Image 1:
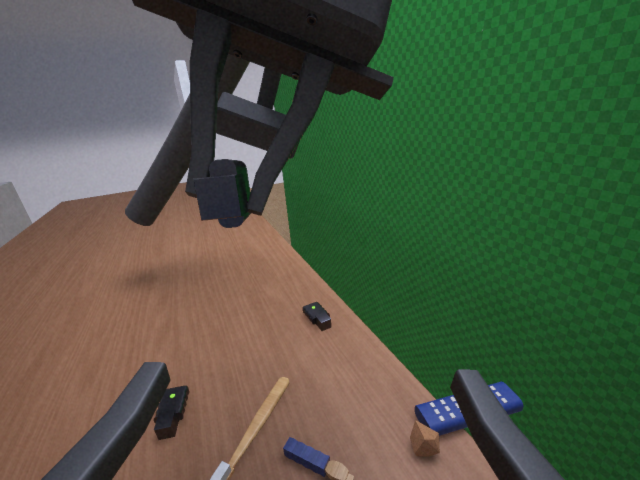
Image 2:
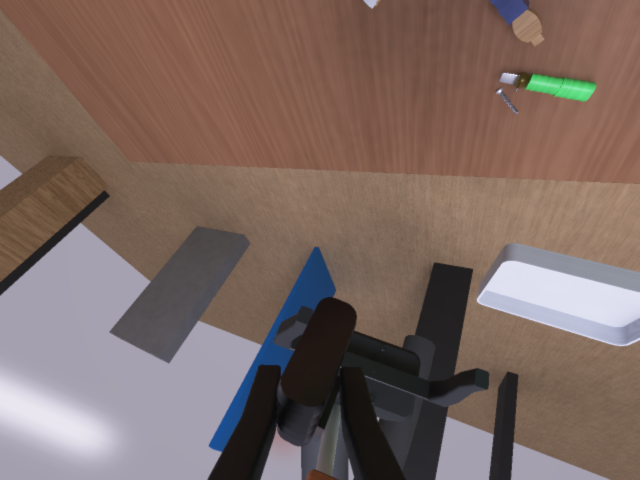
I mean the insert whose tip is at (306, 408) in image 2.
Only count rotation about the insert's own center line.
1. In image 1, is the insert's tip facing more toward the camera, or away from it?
toward

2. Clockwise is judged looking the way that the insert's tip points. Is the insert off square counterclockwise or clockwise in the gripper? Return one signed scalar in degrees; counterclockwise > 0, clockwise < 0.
-23

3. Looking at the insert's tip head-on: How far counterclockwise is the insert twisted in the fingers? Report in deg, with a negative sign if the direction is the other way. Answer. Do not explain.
+23
